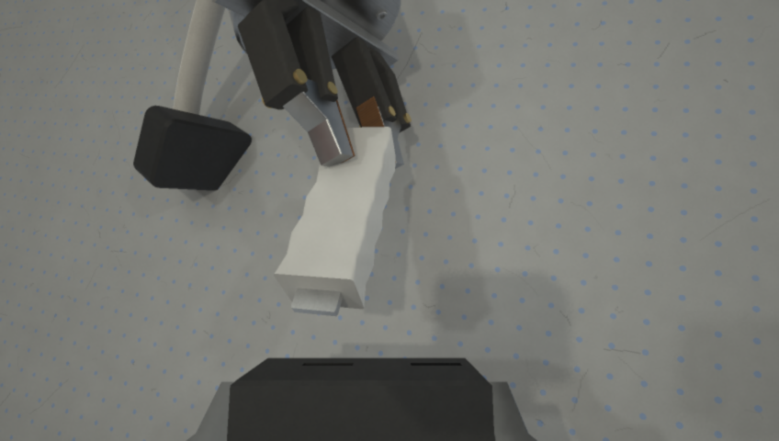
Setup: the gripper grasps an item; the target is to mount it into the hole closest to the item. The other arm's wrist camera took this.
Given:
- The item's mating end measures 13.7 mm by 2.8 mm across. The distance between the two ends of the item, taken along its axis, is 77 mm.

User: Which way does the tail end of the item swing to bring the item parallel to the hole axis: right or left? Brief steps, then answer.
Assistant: Tip at (313, 312)
50 mm back along its center line: (352, 188)
If it were straight, that would be at (318, 145)
The difference has a component of 37.2 px right
At about 2.97 px/mm, that's 37.2 / 2.97 = 12.5 mm
Its tail end leans asin(12.5 / 50) = 14° that way, so its tip points left
Answer: left

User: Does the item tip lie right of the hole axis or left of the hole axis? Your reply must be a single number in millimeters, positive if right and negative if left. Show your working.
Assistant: Tip at (313, 312), hole at (327, 364)
Gap along the axis ≈ 14.0 mm
Pushed straight in, it lands at (312, 363)
Its miss has a component of 15.6 px left
Scale that way ≈ 3.64 px/mm
Offset = 15.6 / 3.64 = 4.3 mm
Answer: -4.3

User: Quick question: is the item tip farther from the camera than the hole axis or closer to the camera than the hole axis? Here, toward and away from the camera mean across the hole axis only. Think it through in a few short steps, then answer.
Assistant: Tip at (313, 312), hole at (327, 364)
Gap along the axis ≈ 14.0 mm
Pushed straight in, it lands at (312, 363)
Its miss has a component of 2.0 px farther from the camera
Scale that way ≈ 0.83 px/mm
Offset = 2.0 / 0.83 = 2.4 mm
Answer: farther

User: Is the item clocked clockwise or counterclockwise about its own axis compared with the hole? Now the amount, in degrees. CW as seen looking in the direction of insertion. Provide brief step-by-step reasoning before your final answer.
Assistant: Across its tip, its midline runs from (293, 310) to (335, 314)
Matched to the hole, that would run from (292, 308) to (335, 316)
So it's rolled about 11° clockwise
Answer: clockwise, 11°

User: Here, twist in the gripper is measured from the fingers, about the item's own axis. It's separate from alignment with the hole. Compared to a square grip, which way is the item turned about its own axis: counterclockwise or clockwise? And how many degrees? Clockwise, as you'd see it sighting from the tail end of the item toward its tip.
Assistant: counterclockwise, 26°

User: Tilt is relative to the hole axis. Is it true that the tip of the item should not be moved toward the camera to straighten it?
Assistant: Yes
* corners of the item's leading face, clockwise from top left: (291, 307), (334, 311), (336, 316), (294, 312)
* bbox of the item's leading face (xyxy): [291, 307, 336, 316]
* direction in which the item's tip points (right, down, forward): [-0.17, 0.76, -0.63]
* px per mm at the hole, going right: 3.7
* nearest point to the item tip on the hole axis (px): (329, 312)
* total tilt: 32°
